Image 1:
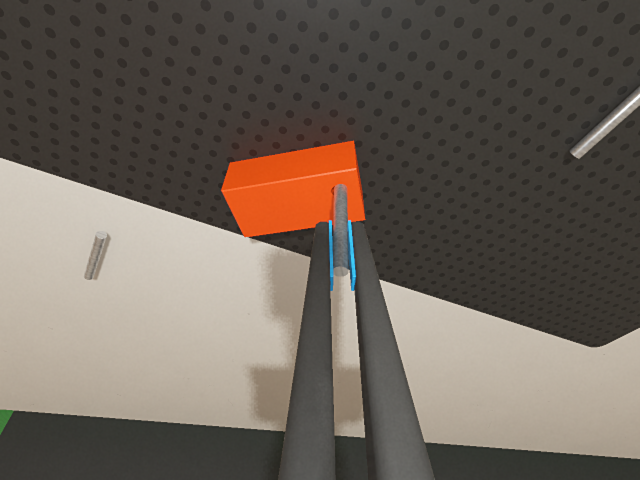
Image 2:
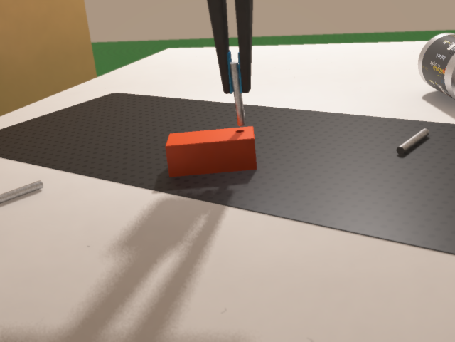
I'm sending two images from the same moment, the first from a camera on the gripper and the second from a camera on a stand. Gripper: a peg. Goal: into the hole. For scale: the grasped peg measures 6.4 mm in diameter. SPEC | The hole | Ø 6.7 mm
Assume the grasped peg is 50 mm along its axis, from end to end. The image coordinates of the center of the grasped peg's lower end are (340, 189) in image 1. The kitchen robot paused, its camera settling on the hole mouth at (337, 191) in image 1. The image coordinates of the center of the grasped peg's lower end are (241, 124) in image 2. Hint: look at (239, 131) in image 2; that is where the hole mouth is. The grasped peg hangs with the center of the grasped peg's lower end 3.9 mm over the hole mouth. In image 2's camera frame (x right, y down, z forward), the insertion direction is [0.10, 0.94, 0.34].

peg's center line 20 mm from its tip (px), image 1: (340, 218)
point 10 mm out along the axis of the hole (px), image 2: (238, 118)

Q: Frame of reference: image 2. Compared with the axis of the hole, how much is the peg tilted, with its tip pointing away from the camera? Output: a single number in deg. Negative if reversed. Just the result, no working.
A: 2

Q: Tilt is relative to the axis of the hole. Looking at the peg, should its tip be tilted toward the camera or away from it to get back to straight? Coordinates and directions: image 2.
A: toward
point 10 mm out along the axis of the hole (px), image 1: (338, 204)
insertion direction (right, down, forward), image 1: [0.01, -0.71, 0.70]
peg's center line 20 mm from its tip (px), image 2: (238, 100)

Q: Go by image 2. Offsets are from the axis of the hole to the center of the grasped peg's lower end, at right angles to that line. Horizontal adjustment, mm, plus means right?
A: -2.1 mm

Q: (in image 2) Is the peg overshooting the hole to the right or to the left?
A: right
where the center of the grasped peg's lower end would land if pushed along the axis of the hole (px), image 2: (242, 129)
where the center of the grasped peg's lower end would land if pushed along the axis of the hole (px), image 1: (340, 184)

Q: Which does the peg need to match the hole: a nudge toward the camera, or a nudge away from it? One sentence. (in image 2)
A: It needs a nudge toward the camera.

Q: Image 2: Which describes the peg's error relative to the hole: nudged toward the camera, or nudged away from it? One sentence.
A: It's nudged away from the camera.

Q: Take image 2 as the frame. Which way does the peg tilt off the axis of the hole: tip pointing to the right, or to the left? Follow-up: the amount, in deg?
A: right, 2 deg

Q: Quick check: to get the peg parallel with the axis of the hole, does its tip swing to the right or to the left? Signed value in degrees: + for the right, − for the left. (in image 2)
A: -2
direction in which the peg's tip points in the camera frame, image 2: [0.13, 0.92, 0.37]
